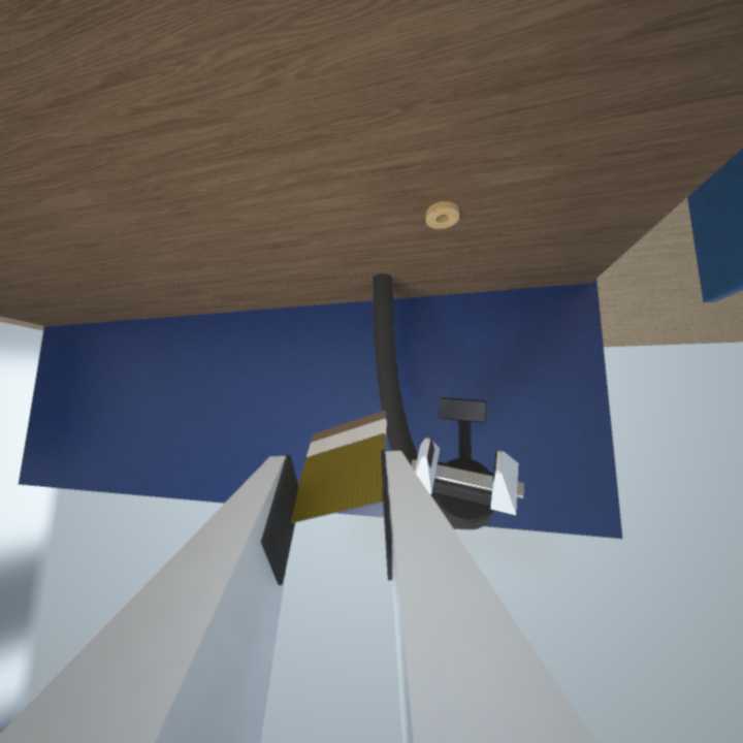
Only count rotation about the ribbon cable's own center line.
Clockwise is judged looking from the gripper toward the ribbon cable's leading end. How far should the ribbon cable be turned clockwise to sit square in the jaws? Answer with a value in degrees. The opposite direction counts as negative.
24
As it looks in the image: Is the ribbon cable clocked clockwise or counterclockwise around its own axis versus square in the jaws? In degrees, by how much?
counterclockwise, 24 degrees
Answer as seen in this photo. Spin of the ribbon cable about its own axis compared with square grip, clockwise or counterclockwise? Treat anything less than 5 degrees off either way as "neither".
counterclockwise
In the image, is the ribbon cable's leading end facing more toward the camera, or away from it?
away
